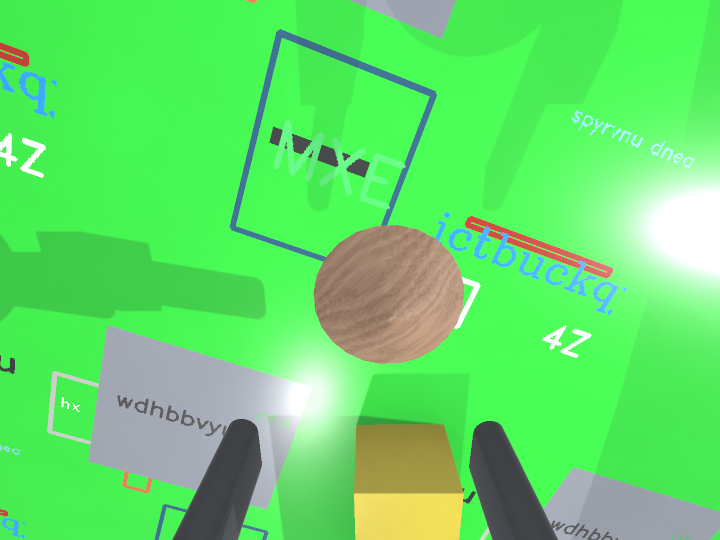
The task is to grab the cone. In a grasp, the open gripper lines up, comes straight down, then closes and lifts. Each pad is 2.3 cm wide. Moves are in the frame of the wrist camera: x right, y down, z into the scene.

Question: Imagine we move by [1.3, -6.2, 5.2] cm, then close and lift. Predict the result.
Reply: It slips out as the fingers close.

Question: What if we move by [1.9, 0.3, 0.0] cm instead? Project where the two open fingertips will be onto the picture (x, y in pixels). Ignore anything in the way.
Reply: [317, 453] and [526, 455]

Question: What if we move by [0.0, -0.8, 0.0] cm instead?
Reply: [261, 419] and [469, 420]
